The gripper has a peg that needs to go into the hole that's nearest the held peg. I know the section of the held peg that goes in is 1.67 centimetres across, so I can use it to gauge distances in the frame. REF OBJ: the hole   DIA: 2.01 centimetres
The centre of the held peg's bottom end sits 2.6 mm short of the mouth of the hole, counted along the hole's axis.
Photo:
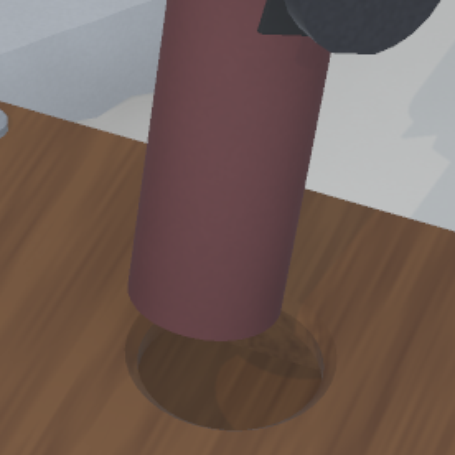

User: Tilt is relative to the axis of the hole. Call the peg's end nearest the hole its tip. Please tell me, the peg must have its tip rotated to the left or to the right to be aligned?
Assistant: To the right.
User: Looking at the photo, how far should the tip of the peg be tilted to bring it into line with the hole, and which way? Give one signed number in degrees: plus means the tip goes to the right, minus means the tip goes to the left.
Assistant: 6°
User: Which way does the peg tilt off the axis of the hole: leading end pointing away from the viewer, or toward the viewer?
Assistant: Toward
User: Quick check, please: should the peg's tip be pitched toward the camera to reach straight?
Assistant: No
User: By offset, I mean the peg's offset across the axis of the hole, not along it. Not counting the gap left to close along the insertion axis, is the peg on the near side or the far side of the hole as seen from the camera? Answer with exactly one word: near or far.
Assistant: far
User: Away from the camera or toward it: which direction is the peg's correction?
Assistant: Toward the camera.
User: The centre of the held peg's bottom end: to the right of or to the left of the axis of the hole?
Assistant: Left
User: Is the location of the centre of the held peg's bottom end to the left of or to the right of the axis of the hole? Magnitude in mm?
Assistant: Left, 3 mm
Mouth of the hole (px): (231, 353)
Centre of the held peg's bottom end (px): (204, 295)
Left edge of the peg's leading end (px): (127, 284)
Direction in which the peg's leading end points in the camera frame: [-0.17, 0.75, 0.65]
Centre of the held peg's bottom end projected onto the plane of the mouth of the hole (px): (204, 313)
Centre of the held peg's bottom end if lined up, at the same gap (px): (232, 335)
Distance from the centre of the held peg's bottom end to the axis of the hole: 7 mm
